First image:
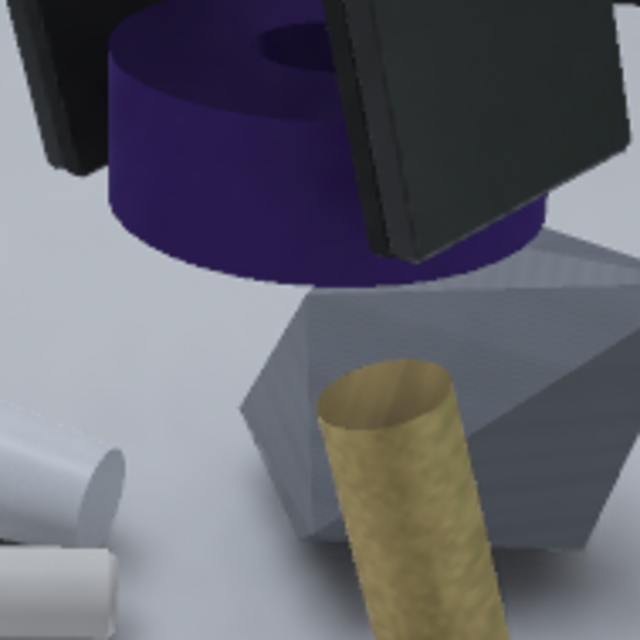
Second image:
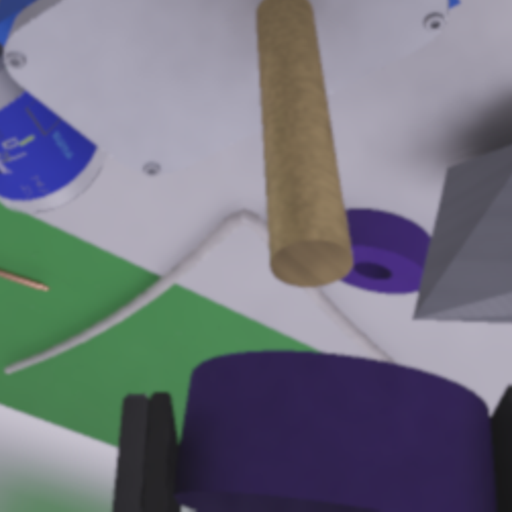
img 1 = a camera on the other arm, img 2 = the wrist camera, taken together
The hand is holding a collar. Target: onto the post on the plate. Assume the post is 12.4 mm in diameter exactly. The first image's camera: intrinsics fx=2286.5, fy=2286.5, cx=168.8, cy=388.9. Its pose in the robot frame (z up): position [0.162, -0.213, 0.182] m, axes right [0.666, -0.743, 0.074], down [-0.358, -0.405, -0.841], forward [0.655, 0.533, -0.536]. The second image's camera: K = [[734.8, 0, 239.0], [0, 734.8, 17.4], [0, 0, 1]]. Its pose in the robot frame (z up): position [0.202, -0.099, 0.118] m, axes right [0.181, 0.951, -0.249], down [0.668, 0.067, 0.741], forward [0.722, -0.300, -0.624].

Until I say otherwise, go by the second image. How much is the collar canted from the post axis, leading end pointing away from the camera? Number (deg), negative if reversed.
-11
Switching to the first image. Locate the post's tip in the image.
(383, 394)
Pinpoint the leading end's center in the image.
(326, 200)
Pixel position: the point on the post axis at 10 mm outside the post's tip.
(360, 295)
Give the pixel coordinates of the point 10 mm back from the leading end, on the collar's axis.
(331, 89)
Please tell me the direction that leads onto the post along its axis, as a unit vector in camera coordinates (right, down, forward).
[0.25, 0.86, 0.45]
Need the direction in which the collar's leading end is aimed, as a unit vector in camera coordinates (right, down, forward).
[-0.01, 0.89, 0.45]
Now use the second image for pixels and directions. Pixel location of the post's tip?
(311, 264)
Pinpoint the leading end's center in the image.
(335, 395)
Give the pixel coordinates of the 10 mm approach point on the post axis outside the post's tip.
(318, 328)
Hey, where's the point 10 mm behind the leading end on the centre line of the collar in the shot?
(331, 486)
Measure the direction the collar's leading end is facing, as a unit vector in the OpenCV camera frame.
[0.13, -0.77, 0.63]
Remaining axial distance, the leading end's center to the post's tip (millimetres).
19.1 mm
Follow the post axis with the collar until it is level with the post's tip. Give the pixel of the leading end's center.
(319, 263)
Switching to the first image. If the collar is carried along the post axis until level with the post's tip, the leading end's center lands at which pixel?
(372, 392)
